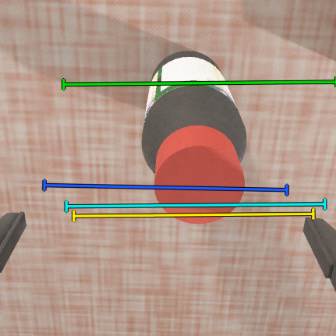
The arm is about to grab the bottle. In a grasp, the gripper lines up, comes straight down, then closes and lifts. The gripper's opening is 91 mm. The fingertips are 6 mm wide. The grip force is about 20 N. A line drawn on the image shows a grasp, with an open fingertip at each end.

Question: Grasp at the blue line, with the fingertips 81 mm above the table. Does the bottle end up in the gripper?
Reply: No
